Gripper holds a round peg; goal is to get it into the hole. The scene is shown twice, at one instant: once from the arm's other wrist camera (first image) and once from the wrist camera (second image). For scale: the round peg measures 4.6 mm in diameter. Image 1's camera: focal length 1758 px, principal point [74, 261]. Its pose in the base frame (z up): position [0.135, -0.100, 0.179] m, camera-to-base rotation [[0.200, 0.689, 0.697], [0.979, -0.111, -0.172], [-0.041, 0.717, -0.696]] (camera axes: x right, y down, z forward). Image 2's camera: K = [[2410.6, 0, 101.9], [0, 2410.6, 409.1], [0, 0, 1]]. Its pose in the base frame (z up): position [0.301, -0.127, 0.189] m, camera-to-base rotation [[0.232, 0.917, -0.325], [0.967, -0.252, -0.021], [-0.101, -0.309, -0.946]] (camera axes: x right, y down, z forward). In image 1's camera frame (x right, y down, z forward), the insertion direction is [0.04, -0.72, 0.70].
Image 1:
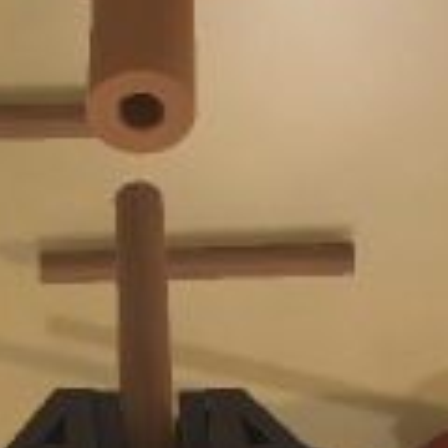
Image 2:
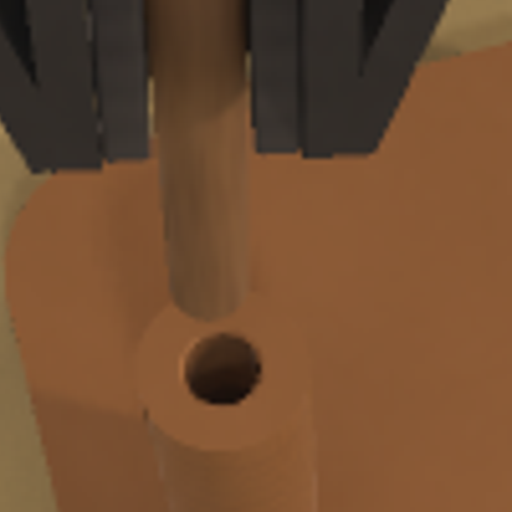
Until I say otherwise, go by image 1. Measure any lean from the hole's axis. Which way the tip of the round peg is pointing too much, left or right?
It points too much to the left.

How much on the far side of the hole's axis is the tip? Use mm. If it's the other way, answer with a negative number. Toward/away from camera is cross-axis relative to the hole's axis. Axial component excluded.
-1

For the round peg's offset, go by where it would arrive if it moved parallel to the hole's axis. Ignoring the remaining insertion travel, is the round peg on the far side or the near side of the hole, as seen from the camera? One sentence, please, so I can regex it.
It is on the near side.

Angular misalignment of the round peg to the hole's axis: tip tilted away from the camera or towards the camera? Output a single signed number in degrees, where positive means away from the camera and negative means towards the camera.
0

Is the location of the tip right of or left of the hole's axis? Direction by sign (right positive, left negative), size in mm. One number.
0
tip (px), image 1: [138, 199]
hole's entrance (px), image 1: [140, 113]
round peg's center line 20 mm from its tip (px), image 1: [144, 356]
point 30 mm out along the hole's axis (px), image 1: [135, 333]
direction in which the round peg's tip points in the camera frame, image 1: [0.00, -0.72, 0.69]
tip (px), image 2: [209, 284]
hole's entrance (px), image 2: [221, 368]
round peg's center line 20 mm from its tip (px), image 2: [201, 143]
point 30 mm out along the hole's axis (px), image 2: [190, 180]
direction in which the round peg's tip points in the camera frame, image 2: [0.06, 0.31, 0.95]
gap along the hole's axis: 13 mm
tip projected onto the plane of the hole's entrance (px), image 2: [221, 358]
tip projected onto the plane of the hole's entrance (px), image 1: [140, 108]

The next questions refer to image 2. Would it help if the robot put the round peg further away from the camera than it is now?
No

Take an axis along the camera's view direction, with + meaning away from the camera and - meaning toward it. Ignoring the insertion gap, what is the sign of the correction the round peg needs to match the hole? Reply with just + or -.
-
